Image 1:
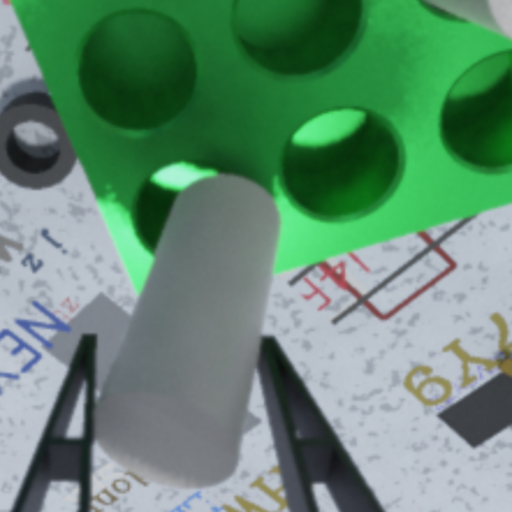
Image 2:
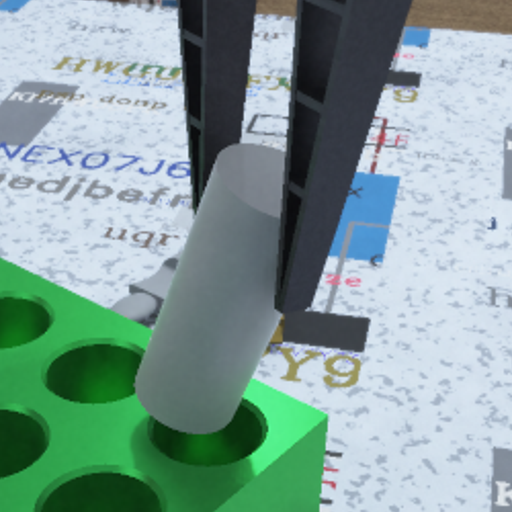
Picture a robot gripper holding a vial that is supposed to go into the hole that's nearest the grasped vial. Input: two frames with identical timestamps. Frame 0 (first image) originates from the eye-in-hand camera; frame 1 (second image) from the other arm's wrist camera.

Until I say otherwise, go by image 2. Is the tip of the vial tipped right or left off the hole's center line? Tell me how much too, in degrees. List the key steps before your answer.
Tip at x=184, y=397
50 mm back along its center line: x=259, y=220
If it were straight, that would be at x=179, y=194
The difference has a component of 79.2 px right
At about 5.13 px/mm, that's 79.2 / 5.13 = 15.4 mm
Its back end leans asin(15.4 / 50) = 18° that way, so its tip points left
=> 18 degrees left

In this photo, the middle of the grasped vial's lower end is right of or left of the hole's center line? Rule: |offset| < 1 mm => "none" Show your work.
Tip at x=184, y=397, hole at x=207, y=426
Gap along the axis ≈ 3.6 mm
Pushed straight in, it lands at x=184, y=410
Its miss has a component of 23.0 px left
Scale that way ≈ 4.37 px/mm
Offset = 23.0 / 4.37 = 5.3 mm
=> Left

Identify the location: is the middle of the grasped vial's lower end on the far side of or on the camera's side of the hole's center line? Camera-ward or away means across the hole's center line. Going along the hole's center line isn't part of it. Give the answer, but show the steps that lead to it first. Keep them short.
Image 2: tip at x=184, y=397, hole at x=207, y=426
Image 1: tip at x=227, y=216, hole at x=190, y=216
Let g be the gap along the axis, d the offset away from image 2's camera, and s the offset to the right in image 2
s ≈ -5.3 mm
In image 2 it looks 6.6 mm out along the axis: 0.78 g + 0.63 d + 0.01 s = 6.6
In image 1 it looks 8.0 mm across the axis (right is positive): 0.8 d - 0.59 s = 8.0
Solving: g = 3.6 mm, d = 6.1 mm
=> Far side

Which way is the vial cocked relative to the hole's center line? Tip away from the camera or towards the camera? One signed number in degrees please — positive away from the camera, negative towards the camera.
+7
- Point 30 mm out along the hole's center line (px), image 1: x=198, y=285
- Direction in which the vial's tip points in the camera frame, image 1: [0.29, -0.59, 0.76]
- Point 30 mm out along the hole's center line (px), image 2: x=207, y=313
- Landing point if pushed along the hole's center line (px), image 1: x=225, y=209

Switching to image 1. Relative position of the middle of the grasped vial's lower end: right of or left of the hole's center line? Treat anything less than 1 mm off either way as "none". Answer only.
Right
